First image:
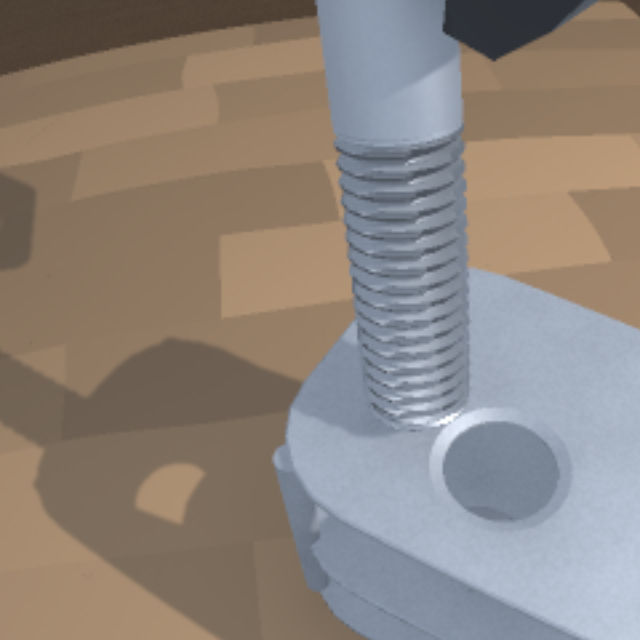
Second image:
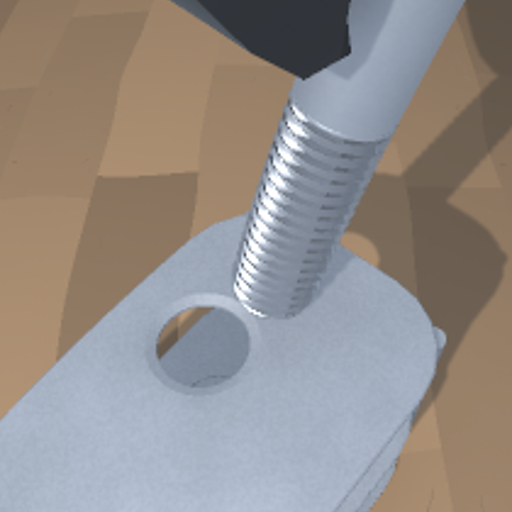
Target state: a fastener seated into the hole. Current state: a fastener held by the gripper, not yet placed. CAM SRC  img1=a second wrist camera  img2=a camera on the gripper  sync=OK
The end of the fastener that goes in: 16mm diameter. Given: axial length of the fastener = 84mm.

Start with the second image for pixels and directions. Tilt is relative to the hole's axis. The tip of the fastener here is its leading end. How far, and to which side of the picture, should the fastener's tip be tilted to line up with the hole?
13° to the right
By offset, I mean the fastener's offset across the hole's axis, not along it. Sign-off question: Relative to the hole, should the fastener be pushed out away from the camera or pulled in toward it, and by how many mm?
In toward the camera, 8.6 mm
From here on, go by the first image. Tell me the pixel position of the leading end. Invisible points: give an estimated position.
[417, 398]
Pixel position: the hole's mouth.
[501, 466]
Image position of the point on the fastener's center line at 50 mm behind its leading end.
[392, 66]
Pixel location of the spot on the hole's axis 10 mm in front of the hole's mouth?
[510, 428]
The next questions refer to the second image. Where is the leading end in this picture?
[271, 286]
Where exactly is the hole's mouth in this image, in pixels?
[202, 342]
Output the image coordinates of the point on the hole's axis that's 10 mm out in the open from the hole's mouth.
[196, 311]
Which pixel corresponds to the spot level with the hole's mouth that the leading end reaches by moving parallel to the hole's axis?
[271, 294]
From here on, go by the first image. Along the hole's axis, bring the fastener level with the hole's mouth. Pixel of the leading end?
[417, 409]
